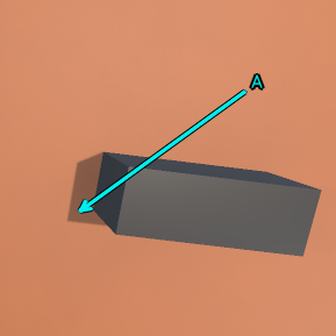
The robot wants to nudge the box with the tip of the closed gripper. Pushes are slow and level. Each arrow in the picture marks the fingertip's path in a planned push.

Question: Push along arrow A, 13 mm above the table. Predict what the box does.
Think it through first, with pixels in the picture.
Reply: The push goes from (244, 91) to (80, 210).
In the picture, it goes mostly left.
The center of mass is at (196, 200).
The push's line passes above the center of mass.
Pushing left, above the center of mass, turns it counterclockwise.
Answer: It slides, and turns counterclockwise by about 30° (seen from above).
